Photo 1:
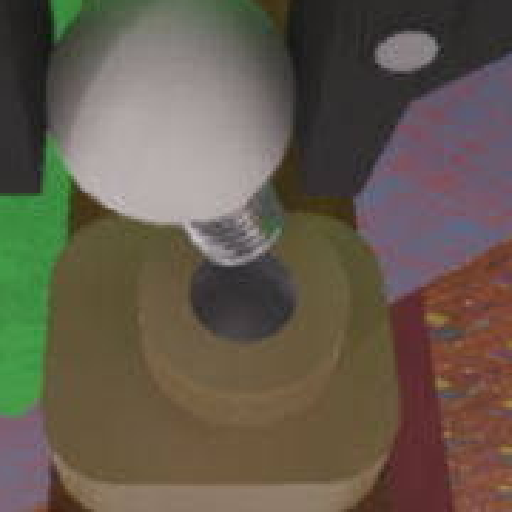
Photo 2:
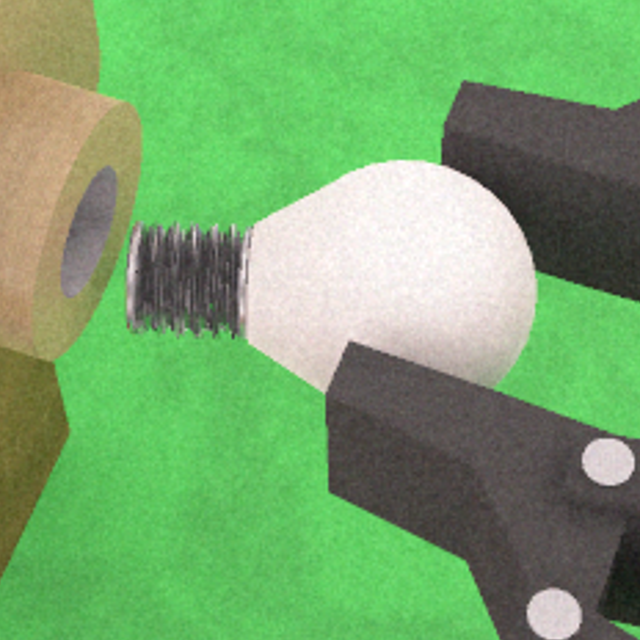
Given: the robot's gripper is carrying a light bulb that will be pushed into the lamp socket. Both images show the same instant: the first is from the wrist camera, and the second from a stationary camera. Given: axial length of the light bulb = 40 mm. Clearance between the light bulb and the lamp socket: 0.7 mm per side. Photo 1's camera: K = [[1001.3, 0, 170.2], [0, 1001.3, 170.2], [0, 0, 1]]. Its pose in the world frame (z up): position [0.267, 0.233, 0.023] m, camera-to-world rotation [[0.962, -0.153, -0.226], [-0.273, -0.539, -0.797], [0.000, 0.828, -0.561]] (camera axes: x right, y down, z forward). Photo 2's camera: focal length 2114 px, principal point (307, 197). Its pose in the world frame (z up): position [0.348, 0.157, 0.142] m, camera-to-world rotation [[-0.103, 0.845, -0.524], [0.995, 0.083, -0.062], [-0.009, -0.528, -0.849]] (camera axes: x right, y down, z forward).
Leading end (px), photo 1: (236, 224)
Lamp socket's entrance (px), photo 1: (243, 292)
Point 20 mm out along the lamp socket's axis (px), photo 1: (249, 207)
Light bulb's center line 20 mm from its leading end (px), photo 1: (190, 136)
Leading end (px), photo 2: (132, 277)
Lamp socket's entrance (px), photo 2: (89, 232)
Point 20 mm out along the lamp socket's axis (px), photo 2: (281, 293)
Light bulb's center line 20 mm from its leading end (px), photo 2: (332, 287)
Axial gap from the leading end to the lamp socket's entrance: 3.7 mm
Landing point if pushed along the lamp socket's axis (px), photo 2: (99, 266)
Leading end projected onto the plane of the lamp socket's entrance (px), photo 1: (236, 239)
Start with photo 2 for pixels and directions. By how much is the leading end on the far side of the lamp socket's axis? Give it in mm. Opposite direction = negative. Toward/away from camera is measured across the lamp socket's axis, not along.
7.1
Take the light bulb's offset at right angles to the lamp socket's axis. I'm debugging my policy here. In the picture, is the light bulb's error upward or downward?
Downward
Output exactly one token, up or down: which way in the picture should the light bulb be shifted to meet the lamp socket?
up
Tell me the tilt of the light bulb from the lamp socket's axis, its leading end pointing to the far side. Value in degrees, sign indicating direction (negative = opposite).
-7
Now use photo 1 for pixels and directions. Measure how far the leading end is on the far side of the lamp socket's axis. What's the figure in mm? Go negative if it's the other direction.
7.5
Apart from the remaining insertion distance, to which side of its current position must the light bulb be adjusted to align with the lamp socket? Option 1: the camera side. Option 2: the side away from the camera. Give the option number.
1
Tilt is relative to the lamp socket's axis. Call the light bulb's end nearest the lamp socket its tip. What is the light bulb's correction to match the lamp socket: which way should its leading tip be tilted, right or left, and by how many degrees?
Left, 16 degrees
